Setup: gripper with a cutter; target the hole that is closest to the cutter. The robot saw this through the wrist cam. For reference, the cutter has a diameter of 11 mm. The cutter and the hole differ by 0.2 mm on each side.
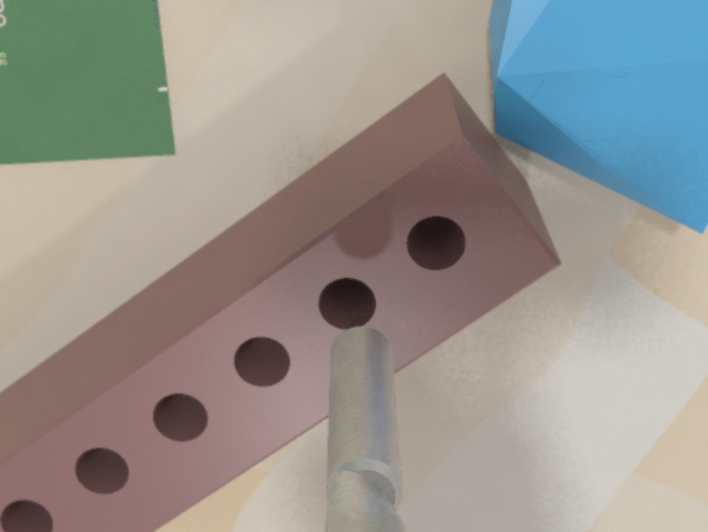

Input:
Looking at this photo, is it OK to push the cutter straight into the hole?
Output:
No. Move the cutter 2.7 mm left and 1.1 mm farther from the camera. Then push it straight in.
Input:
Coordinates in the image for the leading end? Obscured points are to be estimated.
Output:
[361, 351]
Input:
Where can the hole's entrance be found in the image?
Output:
[347, 303]
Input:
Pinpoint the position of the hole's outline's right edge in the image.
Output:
[376, 304]
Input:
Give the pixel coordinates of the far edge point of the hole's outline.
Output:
[347, 329]
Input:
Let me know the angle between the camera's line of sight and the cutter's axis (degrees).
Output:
29
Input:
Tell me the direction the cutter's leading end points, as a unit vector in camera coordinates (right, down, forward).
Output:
[0.02, -0.32, 0.95]
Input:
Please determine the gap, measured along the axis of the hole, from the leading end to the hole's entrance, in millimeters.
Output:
21.1
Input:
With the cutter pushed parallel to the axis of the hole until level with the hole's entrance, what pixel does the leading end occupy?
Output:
[360, 298]
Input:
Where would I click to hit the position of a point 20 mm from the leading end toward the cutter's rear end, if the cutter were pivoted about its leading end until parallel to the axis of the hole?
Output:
[361, 412]
